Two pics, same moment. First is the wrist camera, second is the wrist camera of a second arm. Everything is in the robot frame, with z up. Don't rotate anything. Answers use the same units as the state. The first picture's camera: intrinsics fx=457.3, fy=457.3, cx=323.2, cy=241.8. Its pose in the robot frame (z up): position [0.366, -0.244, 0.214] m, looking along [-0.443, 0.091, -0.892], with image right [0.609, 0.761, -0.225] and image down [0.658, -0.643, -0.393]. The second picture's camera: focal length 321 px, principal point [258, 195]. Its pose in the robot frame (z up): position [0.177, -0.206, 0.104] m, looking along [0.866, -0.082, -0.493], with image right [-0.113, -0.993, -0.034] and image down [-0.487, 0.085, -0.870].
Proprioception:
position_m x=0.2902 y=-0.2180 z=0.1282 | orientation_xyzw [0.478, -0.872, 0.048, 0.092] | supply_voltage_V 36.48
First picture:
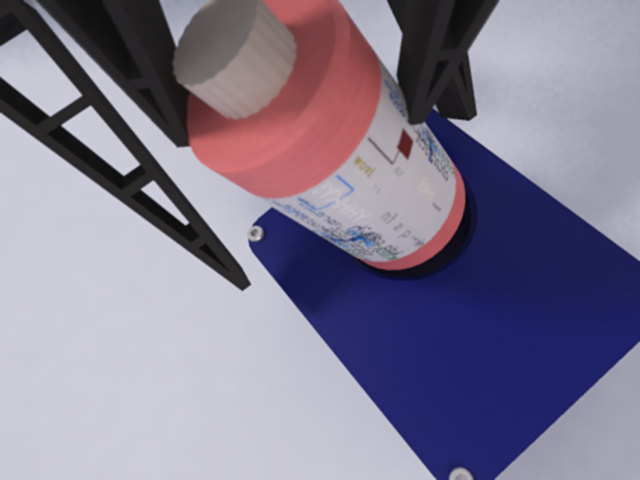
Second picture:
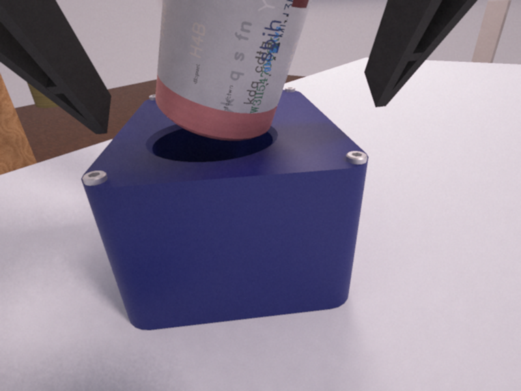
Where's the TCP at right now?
x=0.2902 y=-0.2180 z=0.1282

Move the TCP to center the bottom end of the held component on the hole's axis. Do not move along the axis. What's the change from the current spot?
x=-0.0020 y=0.0017 z=0.0000
